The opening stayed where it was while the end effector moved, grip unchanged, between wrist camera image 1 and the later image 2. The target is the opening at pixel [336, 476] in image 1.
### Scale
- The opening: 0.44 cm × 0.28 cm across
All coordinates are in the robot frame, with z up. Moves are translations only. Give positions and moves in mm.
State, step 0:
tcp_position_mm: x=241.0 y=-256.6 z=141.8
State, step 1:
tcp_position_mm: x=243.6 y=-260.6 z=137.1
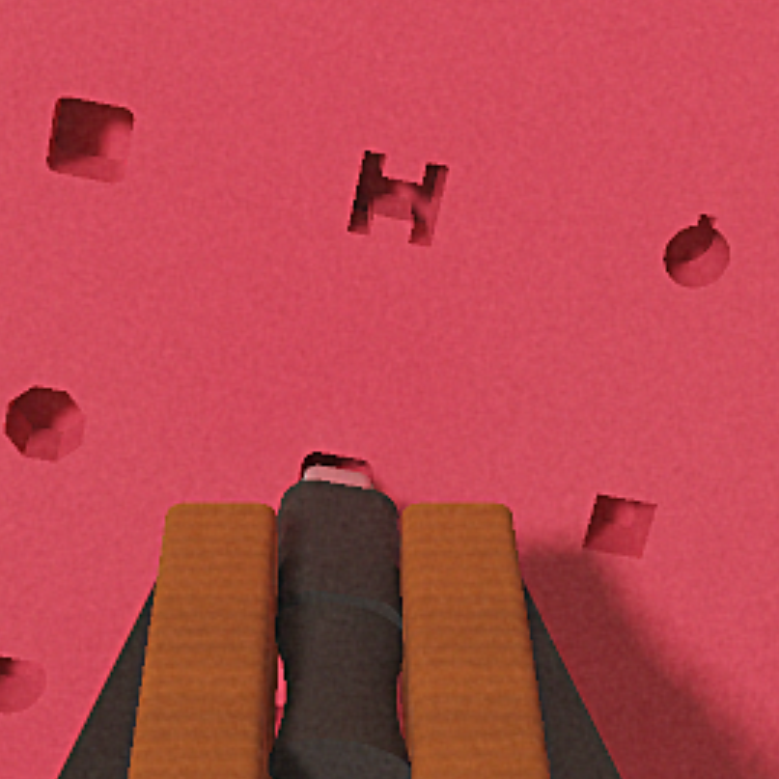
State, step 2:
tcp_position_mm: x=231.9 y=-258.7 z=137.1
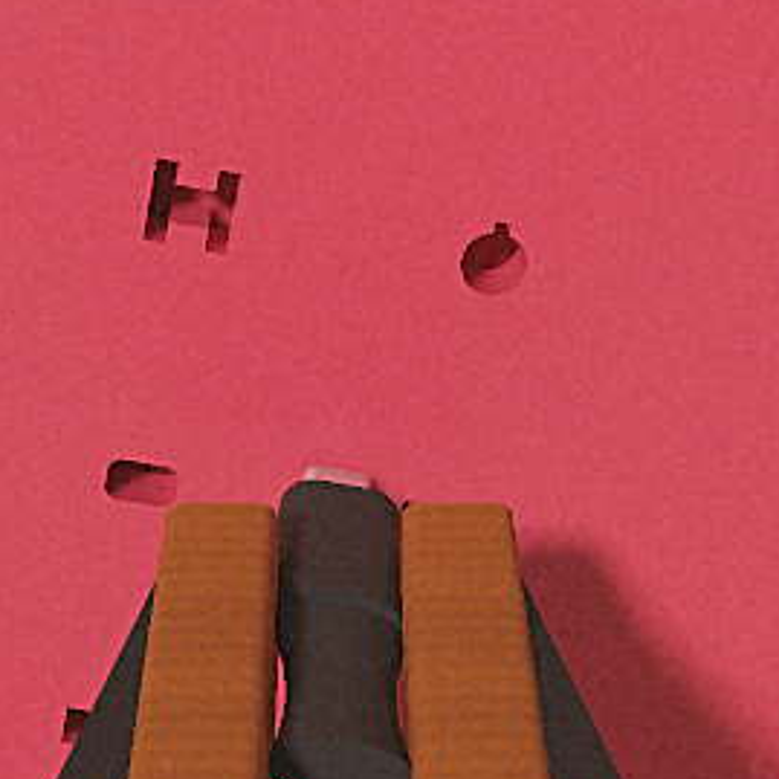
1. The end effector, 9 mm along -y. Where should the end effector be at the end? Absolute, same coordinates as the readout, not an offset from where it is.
x=231.9 y=-267.7 z=137.1
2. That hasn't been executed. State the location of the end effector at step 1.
x=243.6 y=-260.6 z=137.1
